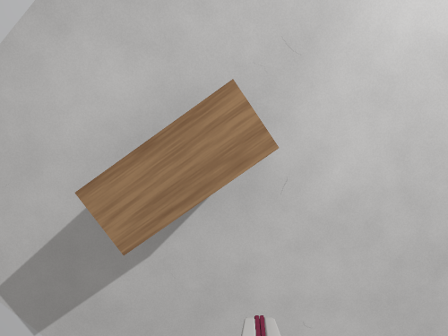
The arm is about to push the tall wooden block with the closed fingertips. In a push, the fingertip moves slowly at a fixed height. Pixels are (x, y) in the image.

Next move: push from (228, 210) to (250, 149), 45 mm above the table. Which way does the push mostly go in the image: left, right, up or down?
up

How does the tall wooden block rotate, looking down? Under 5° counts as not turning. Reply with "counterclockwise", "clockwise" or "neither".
counterclockwise
